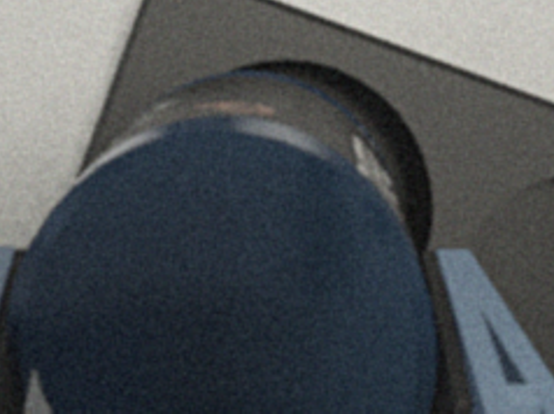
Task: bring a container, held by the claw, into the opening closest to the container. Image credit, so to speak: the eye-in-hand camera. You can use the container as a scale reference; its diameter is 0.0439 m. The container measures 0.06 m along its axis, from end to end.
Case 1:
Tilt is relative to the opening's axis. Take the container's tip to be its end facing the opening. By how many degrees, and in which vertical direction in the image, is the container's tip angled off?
2° up

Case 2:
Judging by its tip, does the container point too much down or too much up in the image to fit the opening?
up

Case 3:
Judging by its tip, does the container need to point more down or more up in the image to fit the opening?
down

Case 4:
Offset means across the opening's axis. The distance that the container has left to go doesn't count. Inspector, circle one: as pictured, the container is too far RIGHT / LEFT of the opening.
Left

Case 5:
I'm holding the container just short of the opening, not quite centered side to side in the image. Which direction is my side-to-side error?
Leftward.

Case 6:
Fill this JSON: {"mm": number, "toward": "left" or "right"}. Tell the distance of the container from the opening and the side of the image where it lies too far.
{"mm": 6.2, "toward": "left"}

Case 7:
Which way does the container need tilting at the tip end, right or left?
Left

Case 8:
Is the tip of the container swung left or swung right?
It's swung right.
